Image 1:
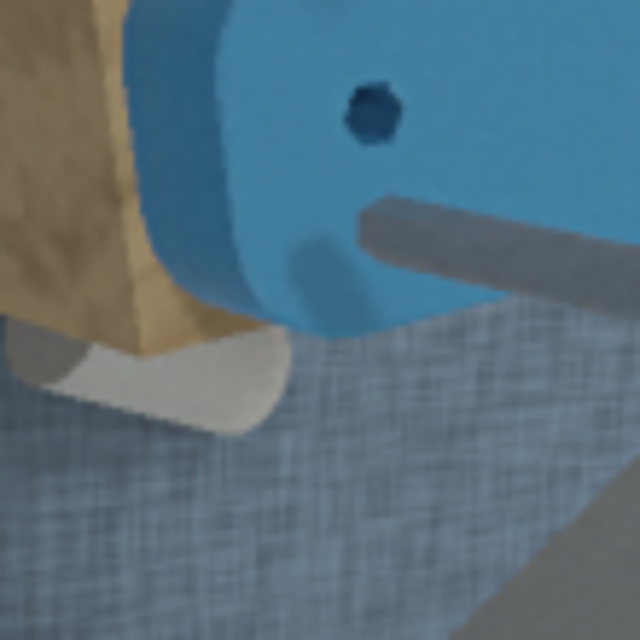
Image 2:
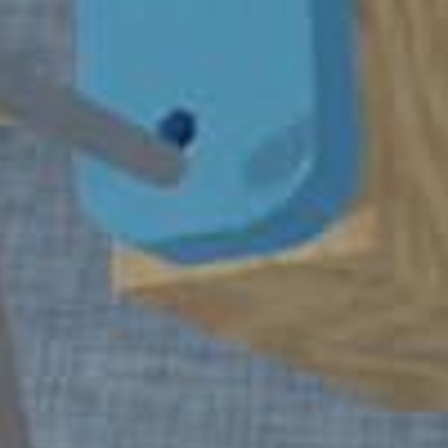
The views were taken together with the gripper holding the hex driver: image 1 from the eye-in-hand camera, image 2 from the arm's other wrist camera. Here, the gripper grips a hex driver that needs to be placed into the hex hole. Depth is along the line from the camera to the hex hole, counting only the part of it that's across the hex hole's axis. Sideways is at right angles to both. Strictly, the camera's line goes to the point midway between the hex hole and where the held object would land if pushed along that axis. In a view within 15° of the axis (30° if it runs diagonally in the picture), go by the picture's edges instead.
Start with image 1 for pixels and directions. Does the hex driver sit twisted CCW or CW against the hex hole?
It sits twisted 16° CCW.
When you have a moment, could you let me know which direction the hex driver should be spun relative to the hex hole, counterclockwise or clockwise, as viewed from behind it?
Clockwise
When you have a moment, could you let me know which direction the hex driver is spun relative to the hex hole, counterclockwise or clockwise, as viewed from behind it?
Counterclockwise
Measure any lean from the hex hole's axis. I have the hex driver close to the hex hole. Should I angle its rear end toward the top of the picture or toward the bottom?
Bottom
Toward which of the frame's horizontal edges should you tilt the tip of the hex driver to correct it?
Toward the top edge
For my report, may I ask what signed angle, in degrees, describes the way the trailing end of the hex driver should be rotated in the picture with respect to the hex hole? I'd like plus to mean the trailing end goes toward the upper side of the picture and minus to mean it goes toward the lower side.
-2°
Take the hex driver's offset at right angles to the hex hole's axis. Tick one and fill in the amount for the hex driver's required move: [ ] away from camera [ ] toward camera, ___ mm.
Away from camera, 7.1 mm
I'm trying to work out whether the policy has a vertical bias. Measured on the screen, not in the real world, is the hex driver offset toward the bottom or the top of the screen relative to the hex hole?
Bottom
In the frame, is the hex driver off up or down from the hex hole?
down
